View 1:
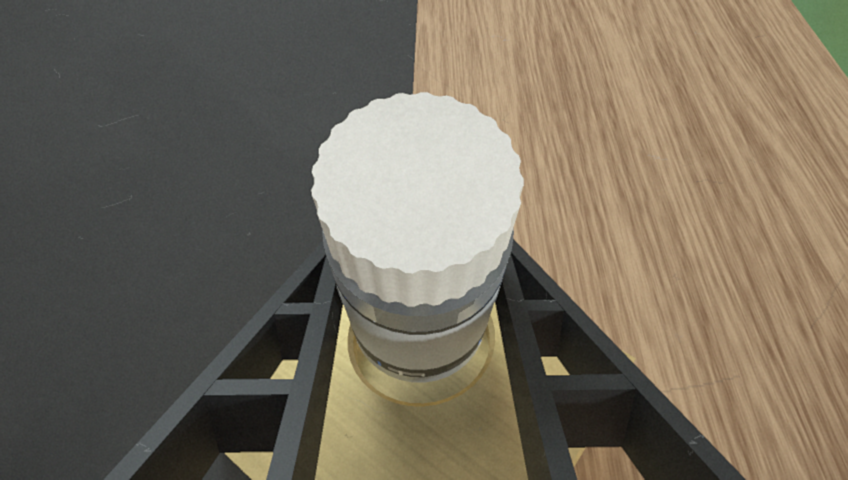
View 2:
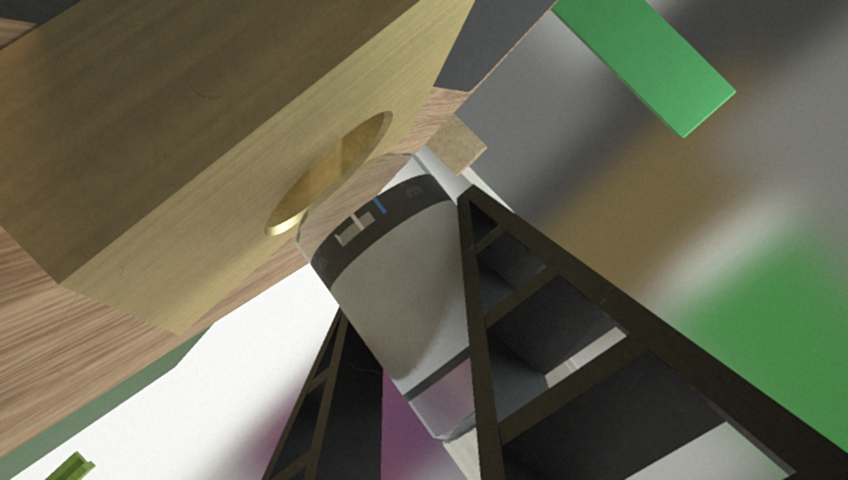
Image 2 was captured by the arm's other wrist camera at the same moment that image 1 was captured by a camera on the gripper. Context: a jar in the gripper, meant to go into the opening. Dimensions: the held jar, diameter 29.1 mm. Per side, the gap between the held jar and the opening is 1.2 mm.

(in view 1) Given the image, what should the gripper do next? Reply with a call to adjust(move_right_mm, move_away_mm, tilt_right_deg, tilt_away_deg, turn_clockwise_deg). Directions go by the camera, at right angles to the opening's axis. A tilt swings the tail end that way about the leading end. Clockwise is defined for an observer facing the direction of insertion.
adjust(-0.1, -1.0, -2, 12, 0)
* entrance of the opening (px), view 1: (420, 334)
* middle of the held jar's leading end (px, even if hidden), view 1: (419, 318)
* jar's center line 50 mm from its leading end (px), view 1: (417, 209)
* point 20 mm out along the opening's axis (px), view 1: (414, 287)
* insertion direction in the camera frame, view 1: [0.06, 0.61, 0.79]
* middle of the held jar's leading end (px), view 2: (353, 195)
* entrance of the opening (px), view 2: (330, 174)
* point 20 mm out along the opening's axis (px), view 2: (403, 248)
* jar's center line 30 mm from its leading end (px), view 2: (446, 319)
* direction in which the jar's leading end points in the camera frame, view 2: [-0.60, -0.78, 0.18]
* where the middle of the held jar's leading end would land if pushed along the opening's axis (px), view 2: (332, 174)
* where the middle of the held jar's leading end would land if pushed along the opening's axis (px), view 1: (420, 331)
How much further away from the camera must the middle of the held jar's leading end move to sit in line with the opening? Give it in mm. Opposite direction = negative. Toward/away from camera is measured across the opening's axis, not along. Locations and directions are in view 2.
-0.9
